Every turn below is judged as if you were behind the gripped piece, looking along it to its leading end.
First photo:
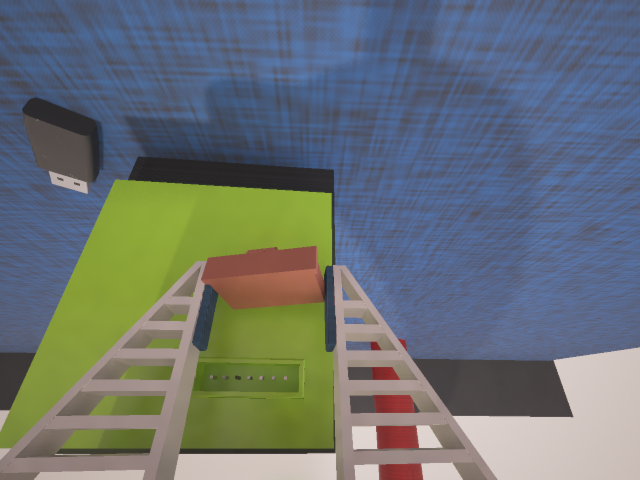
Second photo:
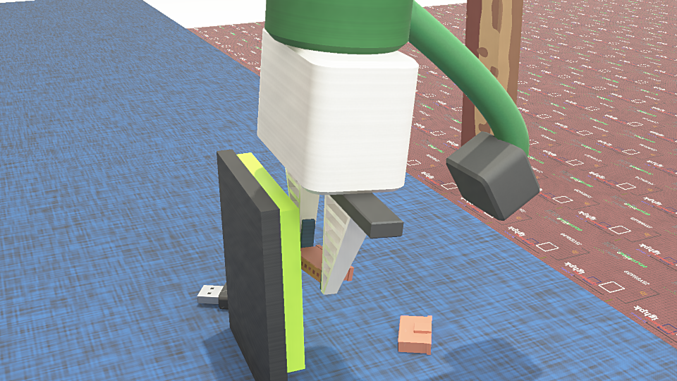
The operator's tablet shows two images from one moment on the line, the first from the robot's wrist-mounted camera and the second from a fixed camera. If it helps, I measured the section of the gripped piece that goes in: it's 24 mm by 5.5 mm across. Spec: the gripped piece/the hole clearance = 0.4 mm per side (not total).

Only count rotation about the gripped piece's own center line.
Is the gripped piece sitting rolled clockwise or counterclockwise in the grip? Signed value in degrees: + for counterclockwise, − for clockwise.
-2
